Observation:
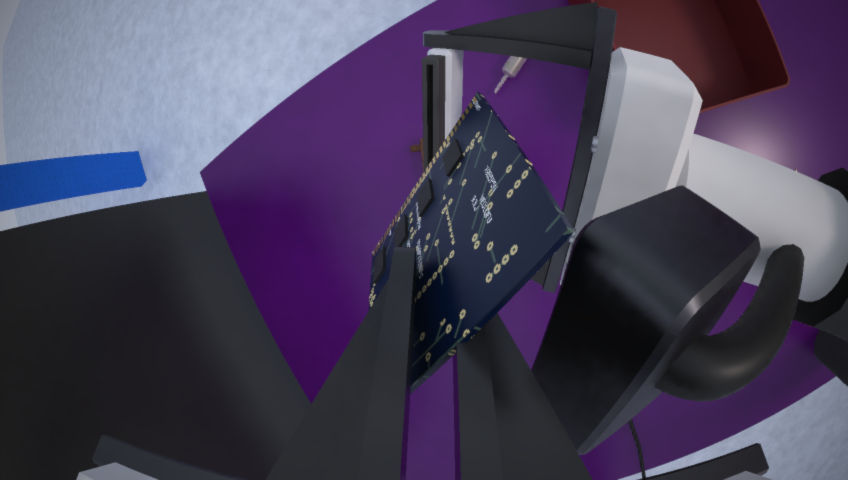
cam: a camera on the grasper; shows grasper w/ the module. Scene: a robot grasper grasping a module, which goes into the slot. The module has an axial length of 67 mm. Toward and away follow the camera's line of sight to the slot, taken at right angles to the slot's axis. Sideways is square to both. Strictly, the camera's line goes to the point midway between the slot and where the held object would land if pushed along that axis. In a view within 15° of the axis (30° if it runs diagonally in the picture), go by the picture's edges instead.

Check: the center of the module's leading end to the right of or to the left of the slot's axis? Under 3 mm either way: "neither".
neither
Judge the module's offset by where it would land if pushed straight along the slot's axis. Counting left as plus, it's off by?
-2.0 mm
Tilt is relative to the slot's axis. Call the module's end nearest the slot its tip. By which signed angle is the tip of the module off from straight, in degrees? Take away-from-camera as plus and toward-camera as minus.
+16.2°
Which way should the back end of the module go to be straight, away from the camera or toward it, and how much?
Away from the camera, 16.2 degrees.
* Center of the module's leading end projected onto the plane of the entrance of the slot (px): [435, 162]
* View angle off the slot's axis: 33.8 degrees
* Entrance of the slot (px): [430, 159]
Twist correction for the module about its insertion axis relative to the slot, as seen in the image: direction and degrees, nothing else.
counterclockwise 31.1°
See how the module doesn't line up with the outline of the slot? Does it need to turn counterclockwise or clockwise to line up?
counterclockwise
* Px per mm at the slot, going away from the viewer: 2.4
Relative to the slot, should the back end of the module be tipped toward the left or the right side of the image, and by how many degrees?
Toward the left side, 19.6 degrees
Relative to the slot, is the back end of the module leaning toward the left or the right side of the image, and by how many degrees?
Toward the right side, 19.6 degrees
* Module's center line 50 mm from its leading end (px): [434, 296]
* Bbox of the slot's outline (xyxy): [426, 66, 433, 234]
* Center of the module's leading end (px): [421, 180]
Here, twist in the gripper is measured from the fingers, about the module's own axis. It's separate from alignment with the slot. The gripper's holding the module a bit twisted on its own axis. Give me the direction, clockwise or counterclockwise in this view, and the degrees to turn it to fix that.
Counterclockwise, 31.1°
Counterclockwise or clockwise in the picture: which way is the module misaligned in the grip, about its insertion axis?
clockwise
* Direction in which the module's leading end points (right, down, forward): [-0.06, -0.61, 0.79]
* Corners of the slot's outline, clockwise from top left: [426, 66], [432, 67], [433, 234], [428, 233]
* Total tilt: 25.3 degrees
